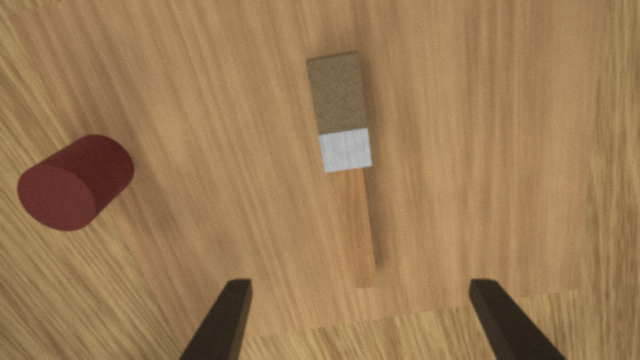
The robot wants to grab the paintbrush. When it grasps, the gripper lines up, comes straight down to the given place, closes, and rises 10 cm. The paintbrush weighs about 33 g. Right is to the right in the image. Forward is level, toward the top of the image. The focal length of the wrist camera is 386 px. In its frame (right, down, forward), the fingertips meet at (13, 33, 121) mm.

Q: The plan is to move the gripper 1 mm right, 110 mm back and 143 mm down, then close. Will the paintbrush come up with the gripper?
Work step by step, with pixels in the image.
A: Open fingertips: (296, 269) and (384, 269)
Their height above the table: 5 mm
Way in: clear.
The fingers overlap it by 7 mm from their tips.
Width at the pads: 17 mm
Once gripped, the pads press on it head-on.
Weight: about 33 g
Center of mass: (349, 172), 84 mm horizontally from the middle of where it's gripped
The pads can hold that.
Answer: Yes.
